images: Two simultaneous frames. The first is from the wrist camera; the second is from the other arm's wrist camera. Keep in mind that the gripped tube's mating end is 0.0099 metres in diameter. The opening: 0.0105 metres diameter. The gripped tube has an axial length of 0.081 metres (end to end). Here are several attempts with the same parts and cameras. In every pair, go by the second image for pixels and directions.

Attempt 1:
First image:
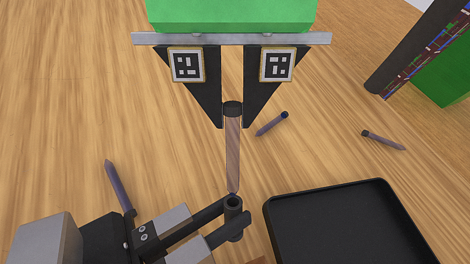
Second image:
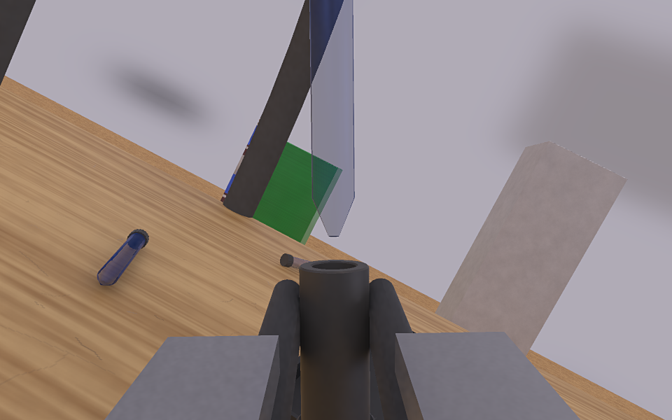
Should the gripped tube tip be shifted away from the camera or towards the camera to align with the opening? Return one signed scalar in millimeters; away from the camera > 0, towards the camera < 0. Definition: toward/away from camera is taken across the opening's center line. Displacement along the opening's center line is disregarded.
0.0
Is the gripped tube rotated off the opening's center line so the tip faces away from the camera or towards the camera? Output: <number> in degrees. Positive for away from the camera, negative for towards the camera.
0
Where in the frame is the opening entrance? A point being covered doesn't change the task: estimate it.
[334, 265]

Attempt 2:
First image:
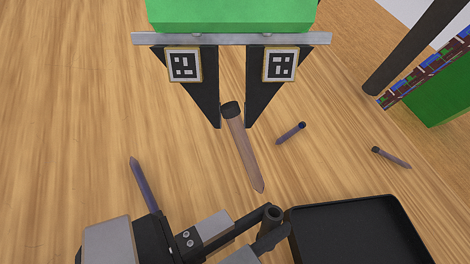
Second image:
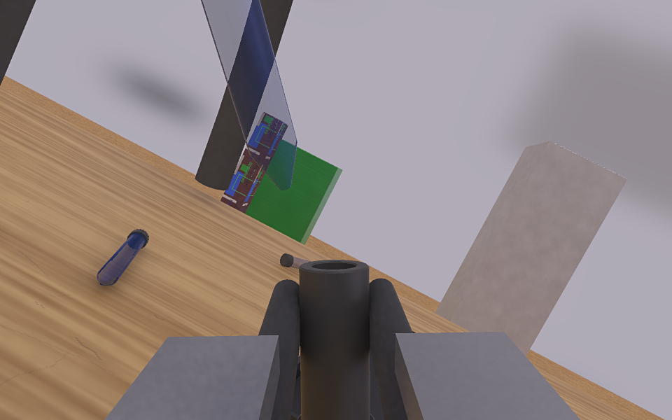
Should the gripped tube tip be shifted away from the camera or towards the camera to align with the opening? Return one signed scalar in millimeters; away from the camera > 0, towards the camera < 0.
9.5
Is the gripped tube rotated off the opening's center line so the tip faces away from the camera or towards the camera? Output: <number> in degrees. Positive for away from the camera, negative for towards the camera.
21
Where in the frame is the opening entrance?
[334, 265]

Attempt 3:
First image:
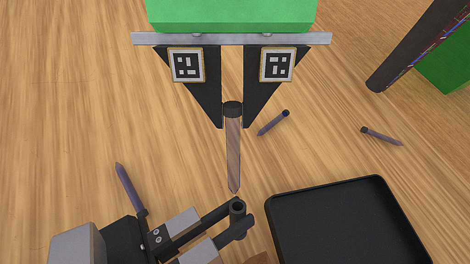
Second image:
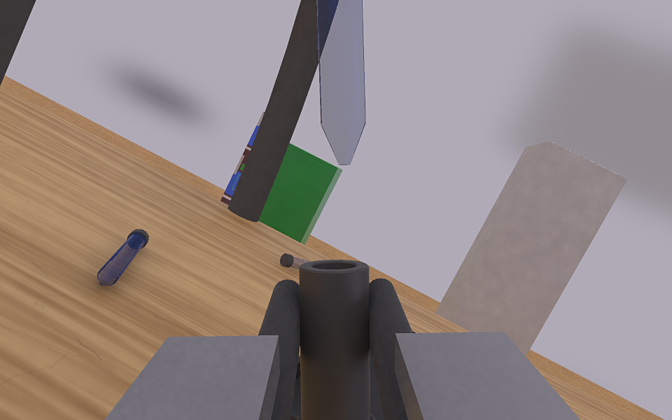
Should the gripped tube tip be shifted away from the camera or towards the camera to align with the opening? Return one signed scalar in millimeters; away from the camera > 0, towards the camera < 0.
4.9
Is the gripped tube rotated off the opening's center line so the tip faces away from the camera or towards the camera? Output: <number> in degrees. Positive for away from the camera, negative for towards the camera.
-1
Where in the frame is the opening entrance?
[334, 265]

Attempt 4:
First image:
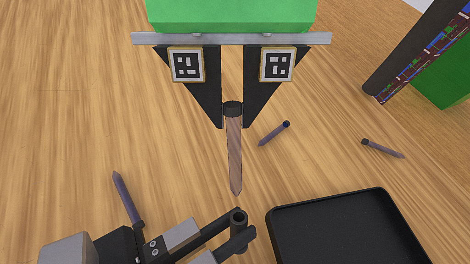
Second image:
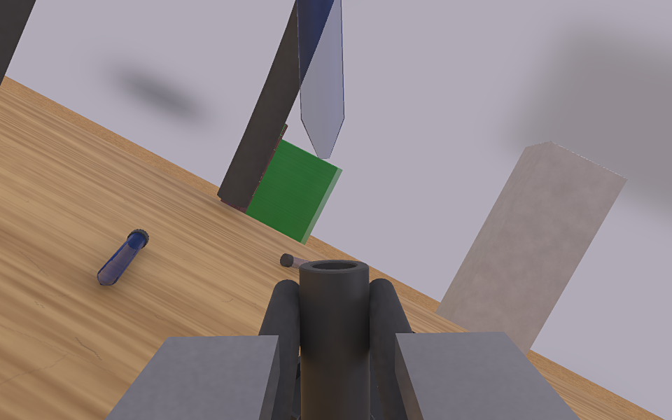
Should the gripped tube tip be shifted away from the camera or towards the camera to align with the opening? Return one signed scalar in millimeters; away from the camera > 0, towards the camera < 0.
1.1
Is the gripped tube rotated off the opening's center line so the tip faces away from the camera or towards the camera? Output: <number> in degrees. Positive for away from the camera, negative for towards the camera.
2
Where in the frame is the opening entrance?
[334, 265]

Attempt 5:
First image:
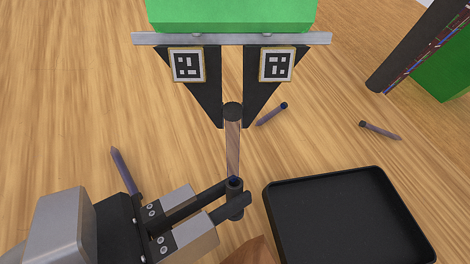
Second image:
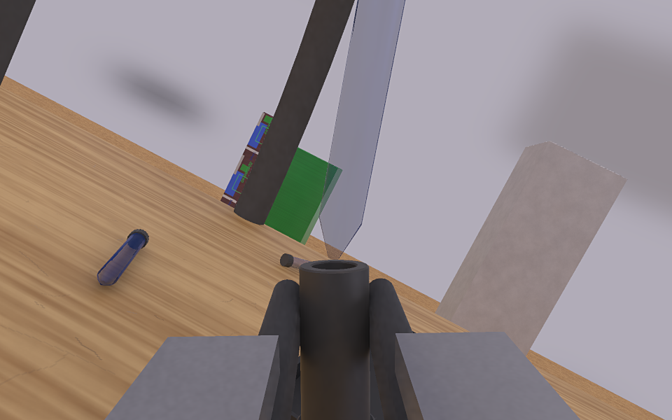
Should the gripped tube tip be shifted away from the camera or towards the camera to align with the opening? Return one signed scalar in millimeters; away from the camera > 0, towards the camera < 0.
1.6
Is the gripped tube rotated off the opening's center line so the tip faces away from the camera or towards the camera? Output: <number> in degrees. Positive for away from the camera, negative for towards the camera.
6
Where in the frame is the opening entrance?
[334, 265]
